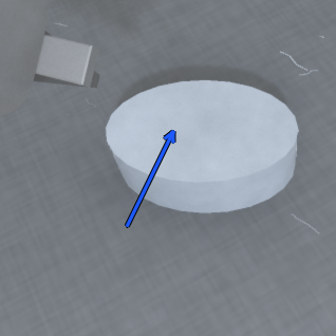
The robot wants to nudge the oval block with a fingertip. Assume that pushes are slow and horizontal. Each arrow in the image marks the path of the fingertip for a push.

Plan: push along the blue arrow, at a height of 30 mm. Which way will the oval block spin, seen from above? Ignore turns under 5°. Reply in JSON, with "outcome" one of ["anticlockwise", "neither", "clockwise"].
{"outcome": "clockwise"}
